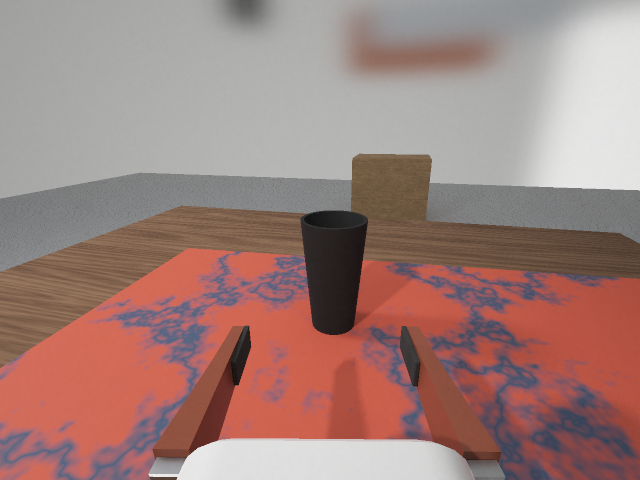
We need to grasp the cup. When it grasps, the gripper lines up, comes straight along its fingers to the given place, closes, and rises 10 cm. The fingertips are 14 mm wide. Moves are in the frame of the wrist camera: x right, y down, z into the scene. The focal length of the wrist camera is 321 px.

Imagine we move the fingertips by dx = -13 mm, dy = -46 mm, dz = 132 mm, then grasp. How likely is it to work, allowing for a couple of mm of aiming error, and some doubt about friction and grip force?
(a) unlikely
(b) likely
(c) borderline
a
